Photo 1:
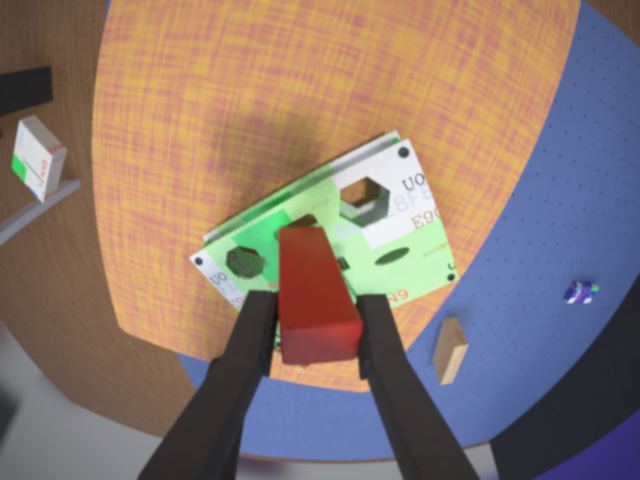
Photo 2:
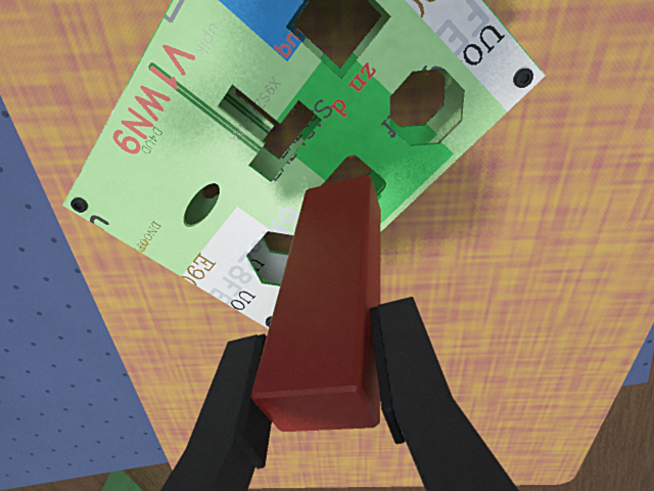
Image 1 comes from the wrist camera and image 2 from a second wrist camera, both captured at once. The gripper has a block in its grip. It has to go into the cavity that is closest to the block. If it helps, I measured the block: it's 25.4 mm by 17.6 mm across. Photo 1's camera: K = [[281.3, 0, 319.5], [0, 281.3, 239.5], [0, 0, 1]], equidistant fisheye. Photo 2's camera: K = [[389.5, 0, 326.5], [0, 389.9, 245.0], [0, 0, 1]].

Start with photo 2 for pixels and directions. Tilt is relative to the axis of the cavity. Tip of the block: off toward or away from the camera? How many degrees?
Toward, 10°
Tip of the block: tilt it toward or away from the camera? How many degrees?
Away, 10°
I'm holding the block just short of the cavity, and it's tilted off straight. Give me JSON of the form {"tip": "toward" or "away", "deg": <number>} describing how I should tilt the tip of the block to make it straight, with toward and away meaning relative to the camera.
{"tip": "away", "deg": 10}
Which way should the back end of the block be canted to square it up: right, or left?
It should be canted right.
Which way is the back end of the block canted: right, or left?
It's canted left.
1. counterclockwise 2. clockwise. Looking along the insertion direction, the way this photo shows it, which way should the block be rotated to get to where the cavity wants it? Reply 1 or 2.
1
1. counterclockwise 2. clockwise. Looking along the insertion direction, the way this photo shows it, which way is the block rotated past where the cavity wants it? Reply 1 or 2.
2
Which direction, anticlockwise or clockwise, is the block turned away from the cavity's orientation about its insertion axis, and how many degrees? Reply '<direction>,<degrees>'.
clockwise,31
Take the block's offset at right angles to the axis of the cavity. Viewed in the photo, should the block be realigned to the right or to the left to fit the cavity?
Right
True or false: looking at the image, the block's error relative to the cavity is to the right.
False
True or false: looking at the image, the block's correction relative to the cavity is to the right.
True
